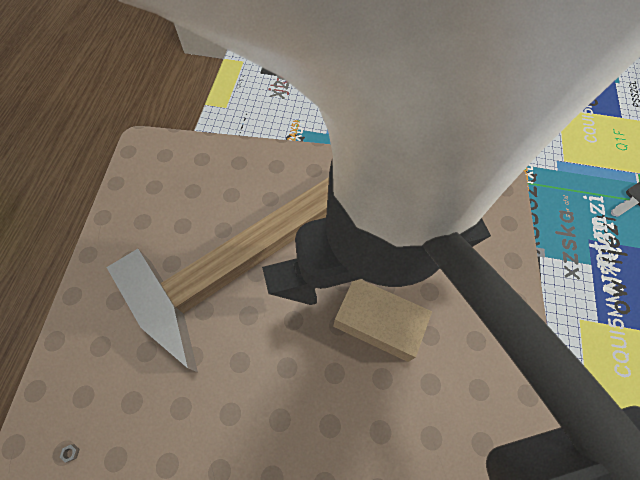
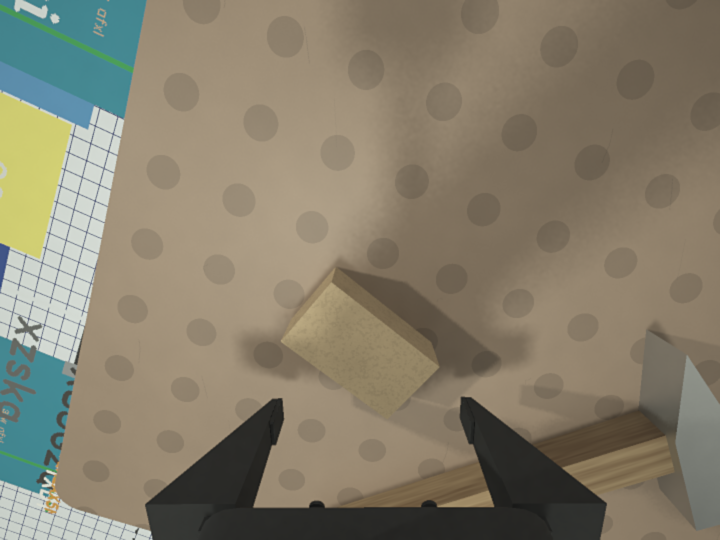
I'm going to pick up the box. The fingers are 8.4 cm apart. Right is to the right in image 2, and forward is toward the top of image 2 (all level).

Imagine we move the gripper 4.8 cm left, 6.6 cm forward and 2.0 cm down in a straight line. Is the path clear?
No
